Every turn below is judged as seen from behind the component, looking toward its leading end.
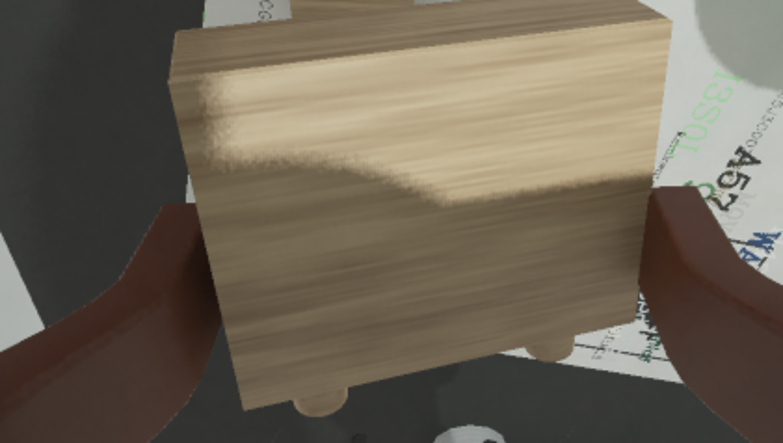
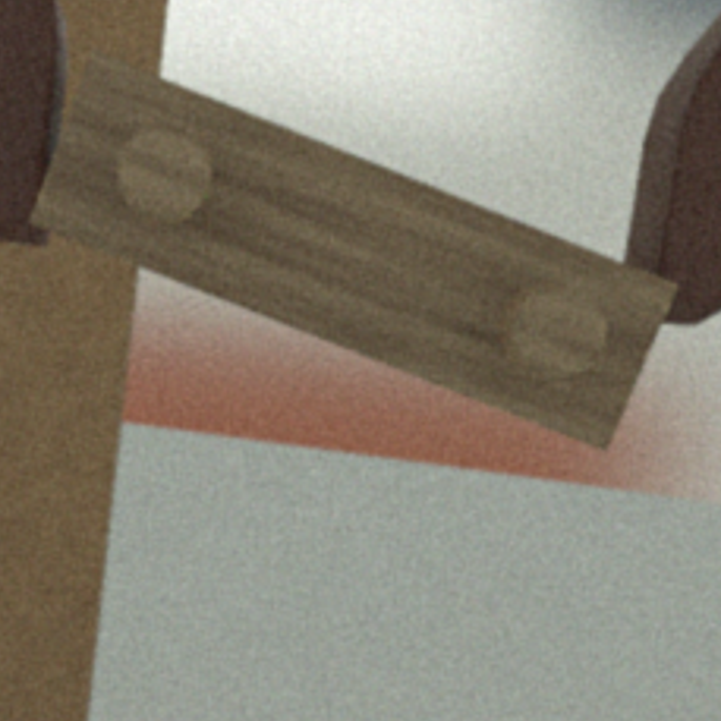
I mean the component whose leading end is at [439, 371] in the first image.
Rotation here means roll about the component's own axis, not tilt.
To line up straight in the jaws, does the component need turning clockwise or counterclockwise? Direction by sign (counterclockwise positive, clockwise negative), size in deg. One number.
-14
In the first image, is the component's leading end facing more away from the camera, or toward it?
away
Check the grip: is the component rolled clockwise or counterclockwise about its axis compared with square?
counterclockwise
